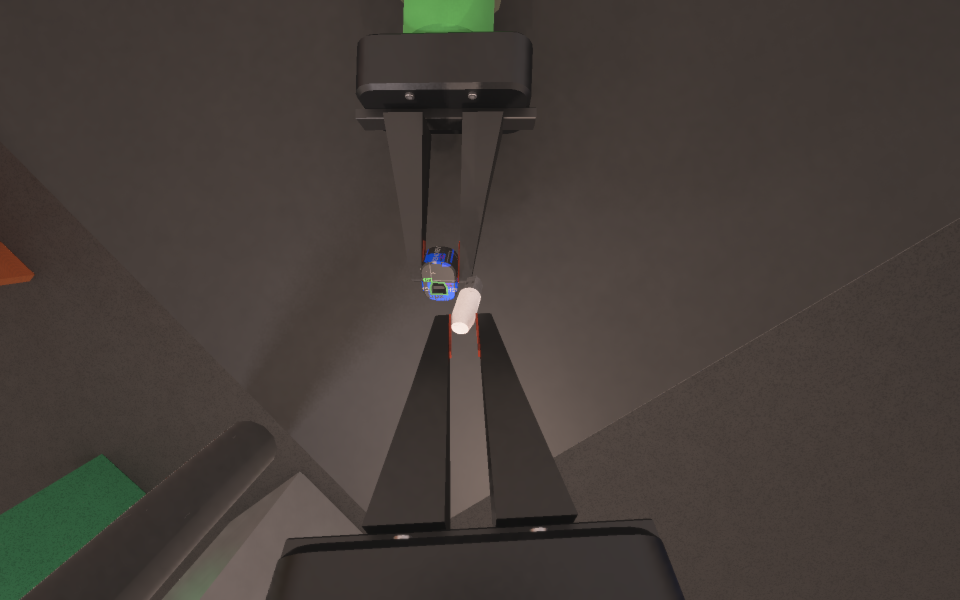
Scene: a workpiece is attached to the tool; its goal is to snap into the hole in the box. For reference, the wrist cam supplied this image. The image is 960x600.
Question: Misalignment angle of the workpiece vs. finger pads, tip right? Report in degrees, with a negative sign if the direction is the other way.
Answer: 14
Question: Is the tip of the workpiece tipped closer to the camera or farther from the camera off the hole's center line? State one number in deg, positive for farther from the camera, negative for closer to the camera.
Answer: -2
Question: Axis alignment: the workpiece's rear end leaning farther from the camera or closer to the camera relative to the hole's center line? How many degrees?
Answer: farther, 2 deg
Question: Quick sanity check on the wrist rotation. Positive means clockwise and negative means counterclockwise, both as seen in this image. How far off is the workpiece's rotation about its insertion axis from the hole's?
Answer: -21°
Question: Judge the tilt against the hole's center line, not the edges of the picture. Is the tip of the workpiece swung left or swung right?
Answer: It's swung right.
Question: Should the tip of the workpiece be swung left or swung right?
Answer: It should be swung left.
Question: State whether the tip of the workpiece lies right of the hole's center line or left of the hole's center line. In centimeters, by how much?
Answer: right, 1.96 cm
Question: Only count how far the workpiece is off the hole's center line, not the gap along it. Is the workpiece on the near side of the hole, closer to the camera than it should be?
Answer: Yes
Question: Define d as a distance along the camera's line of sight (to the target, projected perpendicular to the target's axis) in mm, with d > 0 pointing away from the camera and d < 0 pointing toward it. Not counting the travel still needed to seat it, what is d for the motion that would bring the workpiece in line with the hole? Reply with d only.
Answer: 10.6
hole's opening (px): (438, 288)
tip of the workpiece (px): (474, 281)
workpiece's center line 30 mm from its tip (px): (462, 318)
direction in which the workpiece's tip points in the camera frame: [0.20, -0.66, 0.72]
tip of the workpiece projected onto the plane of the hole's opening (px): (474, 280)
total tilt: 7 deg
